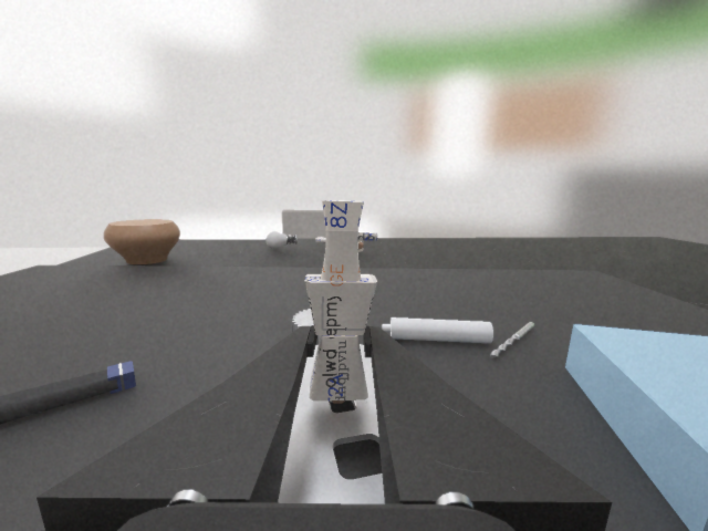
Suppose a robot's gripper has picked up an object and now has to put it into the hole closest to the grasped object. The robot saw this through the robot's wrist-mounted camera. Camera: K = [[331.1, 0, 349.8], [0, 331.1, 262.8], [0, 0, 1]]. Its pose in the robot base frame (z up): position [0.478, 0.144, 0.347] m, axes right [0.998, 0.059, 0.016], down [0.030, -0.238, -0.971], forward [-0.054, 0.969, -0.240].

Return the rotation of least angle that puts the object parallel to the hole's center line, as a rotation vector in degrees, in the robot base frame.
[0, -1, 0]

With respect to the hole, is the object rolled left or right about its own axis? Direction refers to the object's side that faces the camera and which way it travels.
left

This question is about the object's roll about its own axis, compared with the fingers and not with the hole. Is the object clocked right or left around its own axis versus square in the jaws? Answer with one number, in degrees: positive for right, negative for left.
+4

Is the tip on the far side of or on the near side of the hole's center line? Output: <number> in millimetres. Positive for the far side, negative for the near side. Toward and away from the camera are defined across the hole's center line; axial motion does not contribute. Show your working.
Tip at (338, 399), hole at (342, 403)
Gap along the axis ≈ 1.7 mm
Pushed straight in, it lands at (337, 403)
Its miss has a component of 0.6 px to the near side
Scale that way ≈ 1.65 px/mm
Offset = 0.6 / 1.65 = 0.4 mm
Answer: -0.4

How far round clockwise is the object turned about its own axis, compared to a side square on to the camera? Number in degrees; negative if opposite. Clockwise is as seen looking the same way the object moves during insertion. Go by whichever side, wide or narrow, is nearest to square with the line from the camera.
-3

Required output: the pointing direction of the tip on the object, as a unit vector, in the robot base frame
[-0.01, -0.01, -1.00]

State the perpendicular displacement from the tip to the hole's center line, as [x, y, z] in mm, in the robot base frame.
[1.7, 0.5, 0.0]
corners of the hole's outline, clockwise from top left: (328, 397), (351, 393), (357, 409), (332, 413)
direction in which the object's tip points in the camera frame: [-0.03, 0.97, 0.23]
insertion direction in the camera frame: [-0.02, 0.97, 0.24]
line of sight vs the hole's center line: 53 degrees
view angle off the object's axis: 54 degrees
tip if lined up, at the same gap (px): (342, 399)
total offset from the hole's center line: 1.8 mm
